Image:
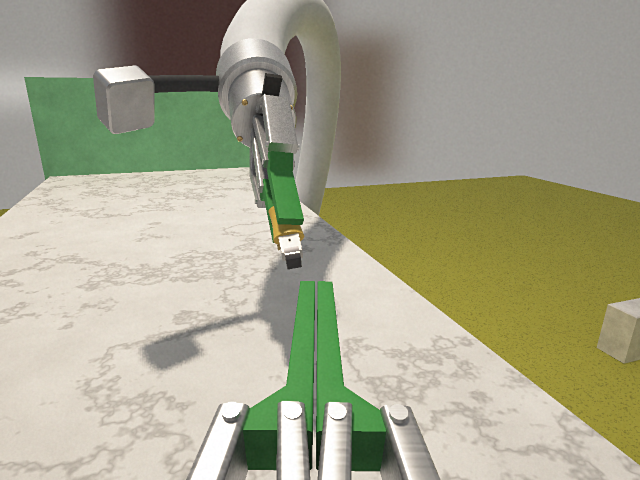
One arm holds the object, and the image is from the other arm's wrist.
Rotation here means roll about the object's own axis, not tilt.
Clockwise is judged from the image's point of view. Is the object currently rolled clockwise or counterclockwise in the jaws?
Counterclockwise
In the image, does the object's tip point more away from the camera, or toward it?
Toward
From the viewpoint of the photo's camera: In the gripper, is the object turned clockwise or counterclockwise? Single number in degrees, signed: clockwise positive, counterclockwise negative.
-16.7
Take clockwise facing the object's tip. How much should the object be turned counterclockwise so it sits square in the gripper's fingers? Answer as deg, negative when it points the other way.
-16.7
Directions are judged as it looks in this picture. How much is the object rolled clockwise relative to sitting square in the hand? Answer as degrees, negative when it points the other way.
-16.7
